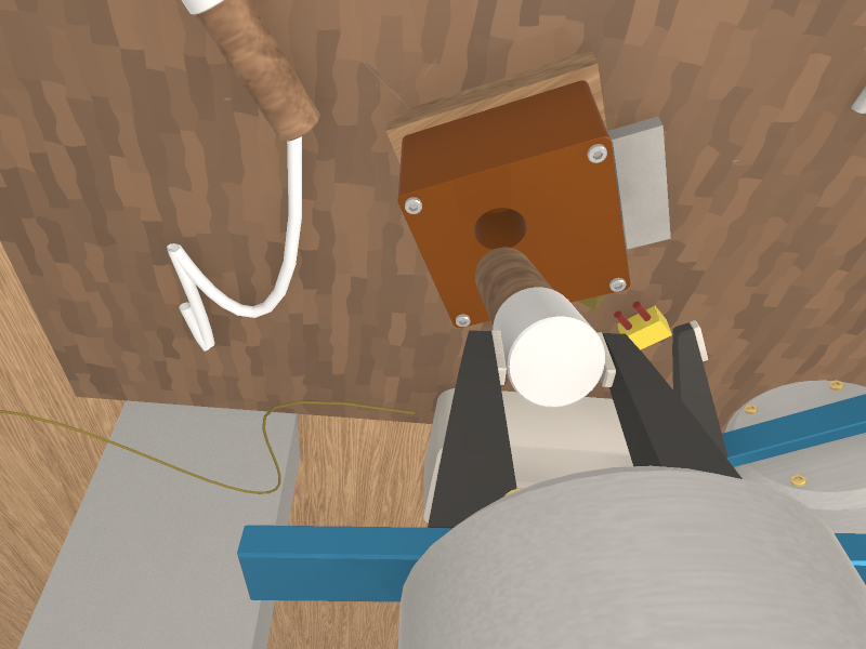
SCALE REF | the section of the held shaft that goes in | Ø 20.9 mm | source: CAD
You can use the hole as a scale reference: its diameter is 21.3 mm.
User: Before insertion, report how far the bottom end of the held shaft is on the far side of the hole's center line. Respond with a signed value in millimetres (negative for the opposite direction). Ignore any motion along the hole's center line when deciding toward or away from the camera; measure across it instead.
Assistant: -3.8

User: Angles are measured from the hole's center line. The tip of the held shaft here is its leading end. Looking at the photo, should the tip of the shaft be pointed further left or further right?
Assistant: It should be pointed further right.

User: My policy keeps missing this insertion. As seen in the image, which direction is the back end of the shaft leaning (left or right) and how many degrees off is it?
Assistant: Right, 7 degrees

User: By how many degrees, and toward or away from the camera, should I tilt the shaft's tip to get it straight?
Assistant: 26 degrees, toward the camera.
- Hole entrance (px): (500, 229)
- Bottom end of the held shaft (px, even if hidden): (503, 274)
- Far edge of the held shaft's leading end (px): (507, 298)
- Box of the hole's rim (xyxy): [474, 207, 526, 250]
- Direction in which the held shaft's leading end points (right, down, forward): [-0.04, -0.33, 0.94]
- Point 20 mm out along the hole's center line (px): (504, 261)
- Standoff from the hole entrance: 31.7 mm
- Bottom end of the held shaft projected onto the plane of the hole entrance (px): (497, 222)
